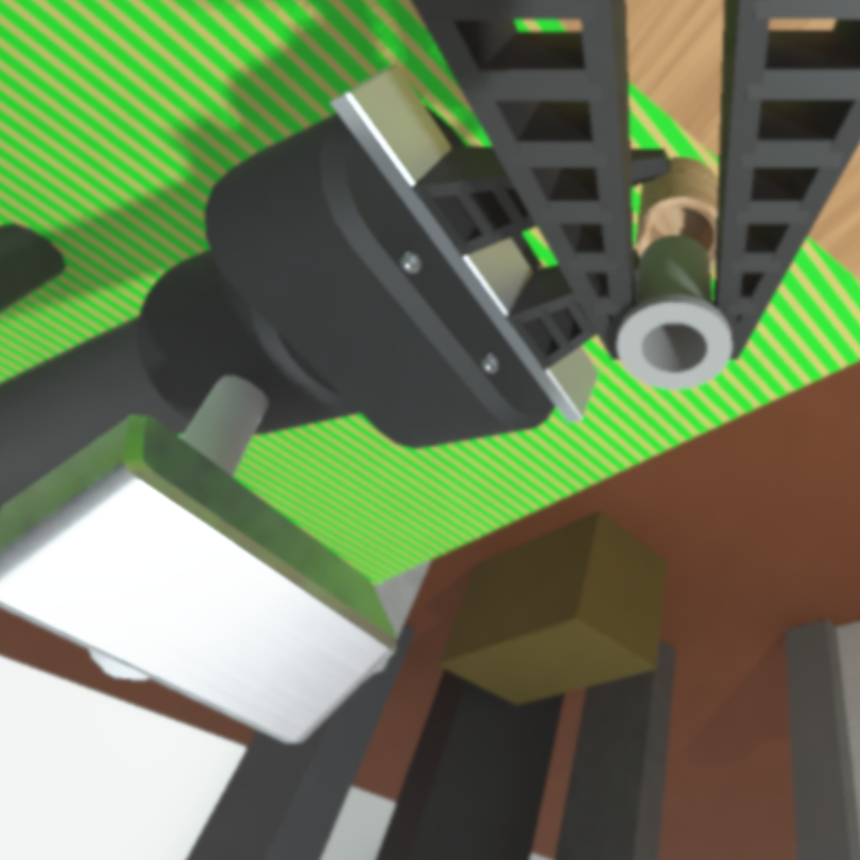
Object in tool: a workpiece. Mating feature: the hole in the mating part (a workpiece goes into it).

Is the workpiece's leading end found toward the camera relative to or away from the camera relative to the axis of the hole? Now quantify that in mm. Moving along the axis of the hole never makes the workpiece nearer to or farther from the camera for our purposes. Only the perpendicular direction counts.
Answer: toward, 7.0 mm
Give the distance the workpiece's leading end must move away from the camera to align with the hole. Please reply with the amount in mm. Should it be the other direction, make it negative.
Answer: 7.0
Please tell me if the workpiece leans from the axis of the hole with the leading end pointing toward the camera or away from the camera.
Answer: toward
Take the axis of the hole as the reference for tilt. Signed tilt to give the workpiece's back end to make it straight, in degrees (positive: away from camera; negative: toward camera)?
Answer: -2.5°
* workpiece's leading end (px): (674, 266)
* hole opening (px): (681, 240)
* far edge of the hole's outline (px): (682, 268)
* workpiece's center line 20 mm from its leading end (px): (674, 334)
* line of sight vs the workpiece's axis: 32.9°
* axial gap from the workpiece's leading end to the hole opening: 22.9 mm
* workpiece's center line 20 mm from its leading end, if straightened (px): (674, 330)
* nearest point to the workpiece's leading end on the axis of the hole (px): (682, 297)
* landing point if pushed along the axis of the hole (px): (674, 211)
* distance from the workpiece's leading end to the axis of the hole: 7.1 mm
